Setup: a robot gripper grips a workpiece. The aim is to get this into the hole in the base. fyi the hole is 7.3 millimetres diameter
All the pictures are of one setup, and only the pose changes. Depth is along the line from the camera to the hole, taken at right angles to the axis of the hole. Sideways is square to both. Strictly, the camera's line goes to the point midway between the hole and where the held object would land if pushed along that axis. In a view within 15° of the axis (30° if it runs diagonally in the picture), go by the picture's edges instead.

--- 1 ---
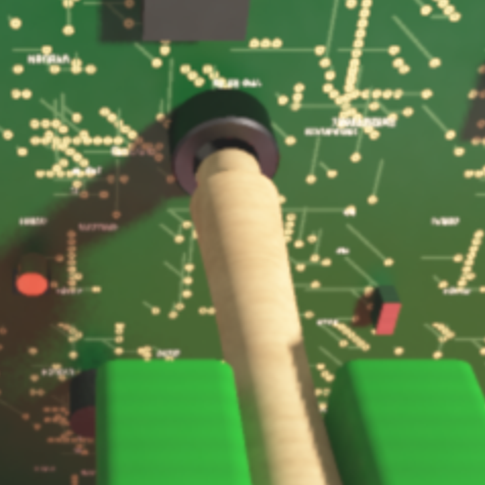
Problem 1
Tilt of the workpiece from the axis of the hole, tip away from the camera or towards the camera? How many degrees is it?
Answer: 0°
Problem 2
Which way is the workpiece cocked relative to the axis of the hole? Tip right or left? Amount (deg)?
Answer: 0°
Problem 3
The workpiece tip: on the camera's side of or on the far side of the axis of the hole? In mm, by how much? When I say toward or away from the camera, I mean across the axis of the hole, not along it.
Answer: 0.0 mm
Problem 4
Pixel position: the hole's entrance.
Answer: [225, 164]
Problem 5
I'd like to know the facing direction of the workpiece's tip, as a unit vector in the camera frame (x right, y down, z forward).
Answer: [0.00, -0.60, 0.80]
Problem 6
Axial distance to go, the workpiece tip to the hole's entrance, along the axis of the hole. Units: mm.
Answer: 1.7 mm

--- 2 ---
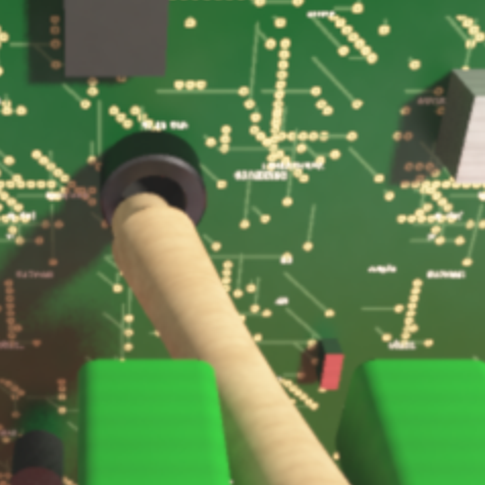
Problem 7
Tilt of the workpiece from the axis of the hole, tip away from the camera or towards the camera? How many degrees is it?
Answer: away, 1°
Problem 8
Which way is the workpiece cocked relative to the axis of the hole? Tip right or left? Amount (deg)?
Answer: left, 13°
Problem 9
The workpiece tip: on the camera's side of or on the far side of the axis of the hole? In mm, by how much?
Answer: far side, 1.4 mm
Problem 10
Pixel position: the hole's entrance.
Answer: [153, 203]
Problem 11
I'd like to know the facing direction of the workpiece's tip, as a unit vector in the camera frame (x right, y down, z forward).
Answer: [-0.22, -0.44, 0.87]
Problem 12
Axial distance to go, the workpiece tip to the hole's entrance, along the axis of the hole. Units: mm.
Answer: 0.9 mm

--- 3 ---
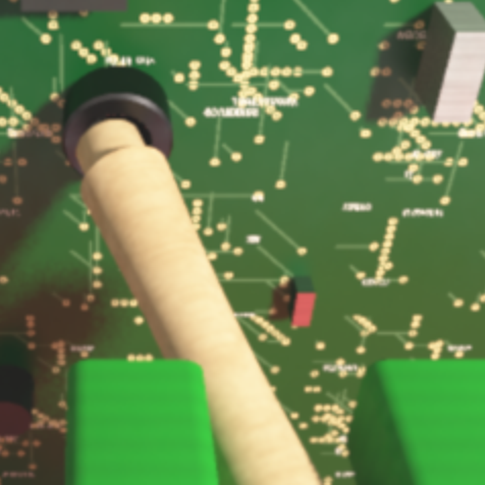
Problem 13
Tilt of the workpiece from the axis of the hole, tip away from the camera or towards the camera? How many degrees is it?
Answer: towards, 13°
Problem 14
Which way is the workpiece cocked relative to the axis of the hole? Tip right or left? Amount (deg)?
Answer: left, 18°
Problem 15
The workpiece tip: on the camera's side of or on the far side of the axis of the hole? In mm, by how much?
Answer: camera's side, 1.7 mm
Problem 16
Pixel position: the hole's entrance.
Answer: [117, 143]
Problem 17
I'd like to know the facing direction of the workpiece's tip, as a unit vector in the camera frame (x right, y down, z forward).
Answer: [-0.31, -0.70, 0.64]
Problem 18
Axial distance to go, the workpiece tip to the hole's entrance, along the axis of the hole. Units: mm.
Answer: 2.3 mm

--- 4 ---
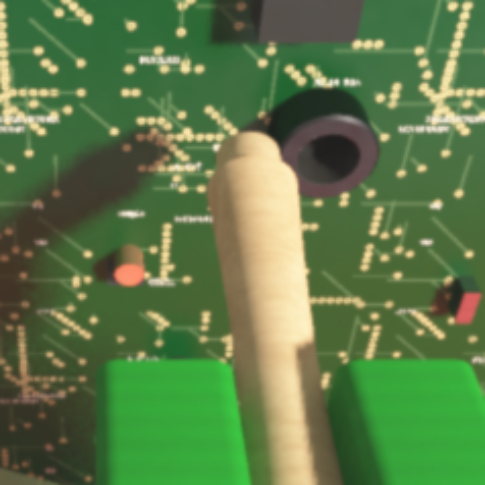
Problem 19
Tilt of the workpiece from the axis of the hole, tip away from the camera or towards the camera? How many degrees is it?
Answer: towards, 3°
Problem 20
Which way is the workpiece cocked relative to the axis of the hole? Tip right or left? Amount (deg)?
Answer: right, 4°
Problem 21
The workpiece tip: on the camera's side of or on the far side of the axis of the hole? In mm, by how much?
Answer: camera's side, 8.6 mm
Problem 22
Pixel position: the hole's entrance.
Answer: [328, 160]
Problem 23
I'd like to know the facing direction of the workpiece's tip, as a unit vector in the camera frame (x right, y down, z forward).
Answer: [0.04, -0.66, 0.75]
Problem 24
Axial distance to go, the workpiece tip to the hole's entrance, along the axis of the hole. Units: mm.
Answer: 5.9 mm

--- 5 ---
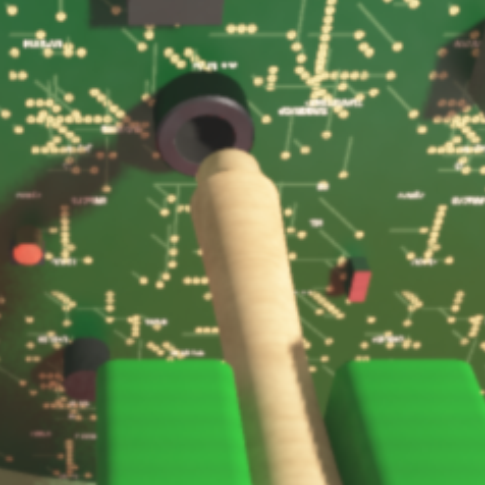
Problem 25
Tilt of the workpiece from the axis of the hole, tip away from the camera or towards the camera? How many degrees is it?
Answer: 0°
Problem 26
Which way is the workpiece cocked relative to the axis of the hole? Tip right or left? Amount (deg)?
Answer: 0°
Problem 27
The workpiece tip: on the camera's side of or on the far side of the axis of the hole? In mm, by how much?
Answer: camera's side, 2.7 mm
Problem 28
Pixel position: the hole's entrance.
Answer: [205, 140]
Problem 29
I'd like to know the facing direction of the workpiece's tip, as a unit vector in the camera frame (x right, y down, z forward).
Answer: [0.00, -0.60, 0.80]
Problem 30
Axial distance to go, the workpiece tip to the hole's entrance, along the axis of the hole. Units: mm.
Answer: 10.8 mm

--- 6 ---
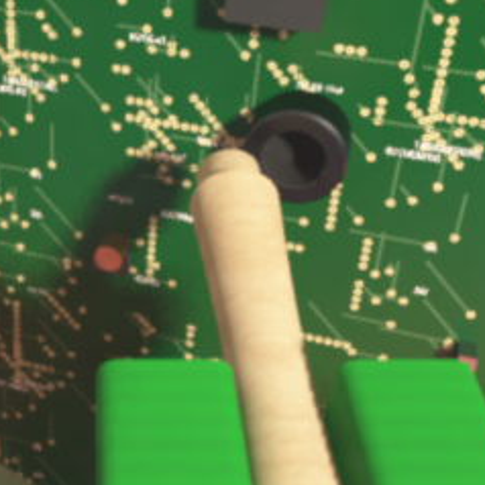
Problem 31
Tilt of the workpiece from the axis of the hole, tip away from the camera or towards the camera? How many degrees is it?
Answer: towards, 5°
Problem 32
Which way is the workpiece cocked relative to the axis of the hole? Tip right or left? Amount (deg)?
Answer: left, 20°
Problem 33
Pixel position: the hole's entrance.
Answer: [293, 159]
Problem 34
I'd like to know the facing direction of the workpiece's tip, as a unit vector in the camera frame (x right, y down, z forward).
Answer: [0.00, -0.60, 0.80]
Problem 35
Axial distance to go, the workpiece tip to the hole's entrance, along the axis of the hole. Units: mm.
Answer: 7.5 mm

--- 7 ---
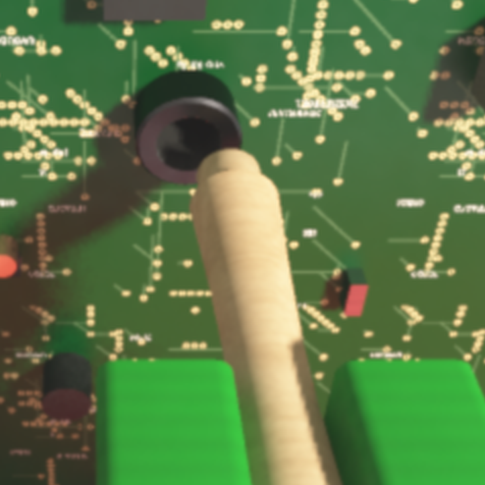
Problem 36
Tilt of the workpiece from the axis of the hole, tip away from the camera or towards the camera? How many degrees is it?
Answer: 0°
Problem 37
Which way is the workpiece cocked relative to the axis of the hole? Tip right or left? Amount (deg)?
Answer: 0°
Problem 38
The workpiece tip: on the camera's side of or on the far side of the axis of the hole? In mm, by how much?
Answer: far side, 2.0 mm
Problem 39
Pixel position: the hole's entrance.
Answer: [189, 144]
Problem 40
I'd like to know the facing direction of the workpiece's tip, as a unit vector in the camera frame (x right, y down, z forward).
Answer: [0.00, -0.60, 0.80]
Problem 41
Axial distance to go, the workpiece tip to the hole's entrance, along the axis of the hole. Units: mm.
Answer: 3.9 mm

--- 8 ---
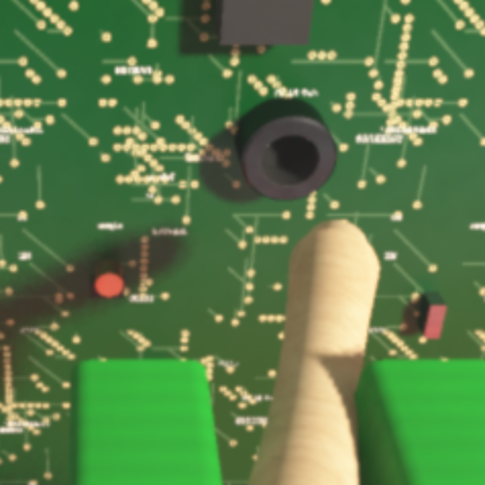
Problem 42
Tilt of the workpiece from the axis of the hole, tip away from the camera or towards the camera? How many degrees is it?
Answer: away, 14°
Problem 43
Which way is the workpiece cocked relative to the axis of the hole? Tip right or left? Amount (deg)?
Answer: right, 12°
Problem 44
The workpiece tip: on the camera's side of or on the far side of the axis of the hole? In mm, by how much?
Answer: far side, 3.8 mm
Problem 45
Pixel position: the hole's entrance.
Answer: [289, 161]
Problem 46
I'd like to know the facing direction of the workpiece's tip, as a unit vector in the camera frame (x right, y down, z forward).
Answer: [0.30, -0.34, 0.89]
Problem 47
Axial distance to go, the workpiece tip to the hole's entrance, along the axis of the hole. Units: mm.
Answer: 15.3 mm
